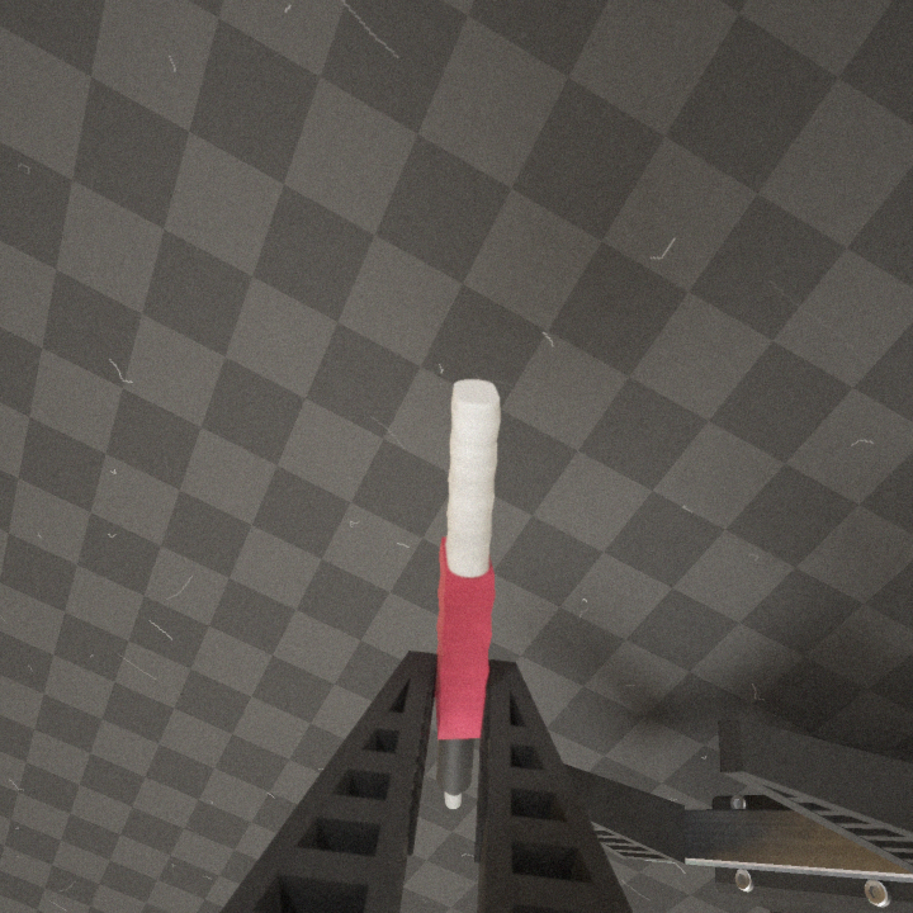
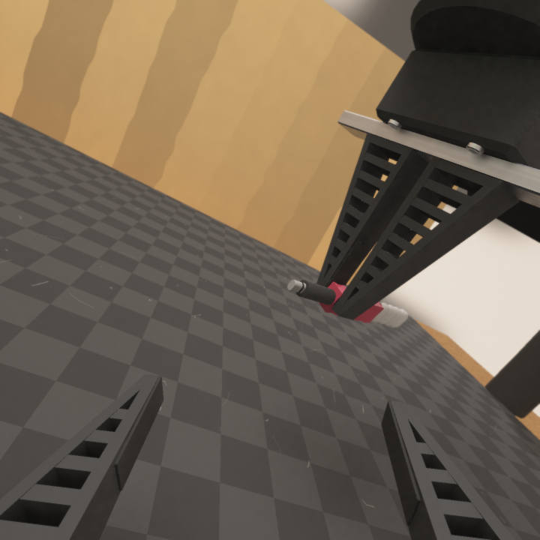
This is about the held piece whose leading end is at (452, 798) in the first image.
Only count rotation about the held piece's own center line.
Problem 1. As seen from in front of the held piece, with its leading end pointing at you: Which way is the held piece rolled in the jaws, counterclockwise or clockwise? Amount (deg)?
clockwise, 9°
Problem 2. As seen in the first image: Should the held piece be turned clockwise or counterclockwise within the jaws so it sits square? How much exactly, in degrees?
clockwise, 9°
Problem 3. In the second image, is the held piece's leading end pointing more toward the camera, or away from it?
toward
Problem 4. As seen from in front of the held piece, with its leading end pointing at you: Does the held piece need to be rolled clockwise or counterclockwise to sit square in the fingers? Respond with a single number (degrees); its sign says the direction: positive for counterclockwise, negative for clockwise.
9
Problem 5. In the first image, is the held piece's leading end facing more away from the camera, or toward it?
away
